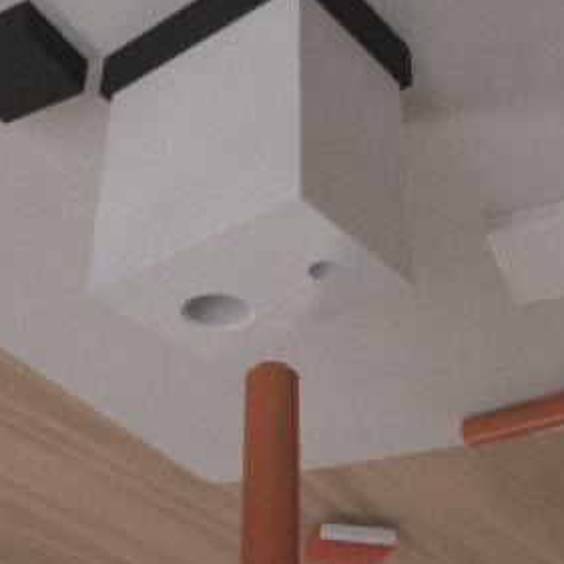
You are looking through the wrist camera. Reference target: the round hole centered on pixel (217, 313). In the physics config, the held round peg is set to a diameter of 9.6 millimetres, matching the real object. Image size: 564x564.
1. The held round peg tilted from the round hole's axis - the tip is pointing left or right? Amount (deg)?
0°
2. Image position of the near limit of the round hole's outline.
[217, 296]
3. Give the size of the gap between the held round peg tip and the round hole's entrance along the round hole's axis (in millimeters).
2 mm
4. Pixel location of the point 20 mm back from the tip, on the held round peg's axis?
[271, 475]
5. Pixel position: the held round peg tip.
[272, 368]
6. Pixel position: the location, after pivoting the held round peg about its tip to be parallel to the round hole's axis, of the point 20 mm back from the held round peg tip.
[271, 475]
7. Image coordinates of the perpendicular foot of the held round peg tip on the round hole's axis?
[217, 325]
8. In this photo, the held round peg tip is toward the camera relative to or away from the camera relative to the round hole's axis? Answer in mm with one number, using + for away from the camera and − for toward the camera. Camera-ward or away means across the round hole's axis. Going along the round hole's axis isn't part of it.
15
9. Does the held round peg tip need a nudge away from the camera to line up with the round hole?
No
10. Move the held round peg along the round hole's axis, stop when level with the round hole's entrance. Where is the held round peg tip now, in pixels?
[272, 356]
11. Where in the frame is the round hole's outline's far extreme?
[218, 329]
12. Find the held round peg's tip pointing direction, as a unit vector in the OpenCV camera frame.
[0.05, -0.83, 0.55]
